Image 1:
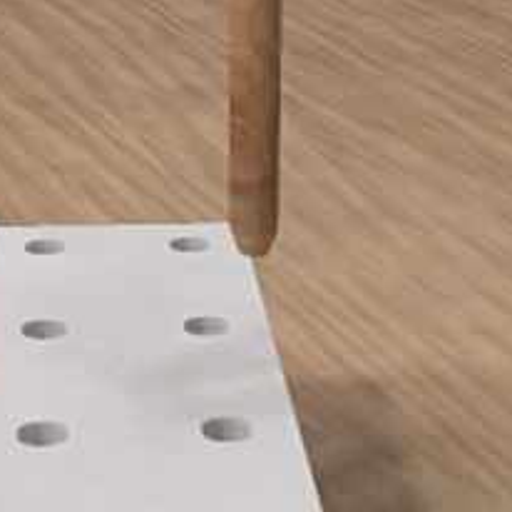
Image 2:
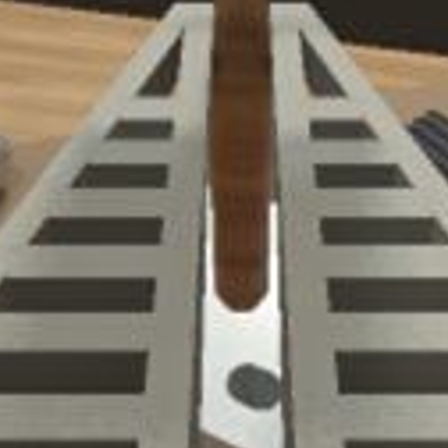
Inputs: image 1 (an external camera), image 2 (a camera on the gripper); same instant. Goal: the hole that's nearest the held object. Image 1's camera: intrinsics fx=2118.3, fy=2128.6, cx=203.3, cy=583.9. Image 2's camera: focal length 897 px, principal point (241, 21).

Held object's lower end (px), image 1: (253, 252)
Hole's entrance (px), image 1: (227, 429)
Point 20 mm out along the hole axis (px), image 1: (228, 309)
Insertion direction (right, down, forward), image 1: [0.00, 0.90, 0.43]
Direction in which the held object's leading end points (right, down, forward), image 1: [0.00, 0.91, 0.42]
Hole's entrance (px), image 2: (254, 386)
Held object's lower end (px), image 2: (241, 303)
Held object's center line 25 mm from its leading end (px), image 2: (241, 196)
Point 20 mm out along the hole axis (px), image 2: (254, 320)
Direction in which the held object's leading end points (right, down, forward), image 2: [0.00, 0.80, 0.60]
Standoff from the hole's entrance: 29.1 mm
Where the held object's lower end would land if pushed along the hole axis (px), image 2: (243, 403)
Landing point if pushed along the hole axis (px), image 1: (250, 430)
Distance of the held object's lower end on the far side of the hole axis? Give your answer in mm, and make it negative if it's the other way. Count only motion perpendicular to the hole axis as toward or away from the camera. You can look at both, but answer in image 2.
-3.2
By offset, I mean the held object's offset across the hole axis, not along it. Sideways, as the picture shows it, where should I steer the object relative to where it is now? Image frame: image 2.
Further right
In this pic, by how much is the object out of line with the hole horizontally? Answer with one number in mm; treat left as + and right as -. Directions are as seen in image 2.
+2.0 mm
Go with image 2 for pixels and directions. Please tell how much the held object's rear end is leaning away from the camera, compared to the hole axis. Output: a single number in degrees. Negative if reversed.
0
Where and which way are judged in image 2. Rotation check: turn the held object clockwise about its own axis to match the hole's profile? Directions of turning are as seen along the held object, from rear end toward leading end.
Yes
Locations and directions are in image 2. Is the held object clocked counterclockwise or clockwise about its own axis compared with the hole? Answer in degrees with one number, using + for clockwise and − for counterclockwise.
-25
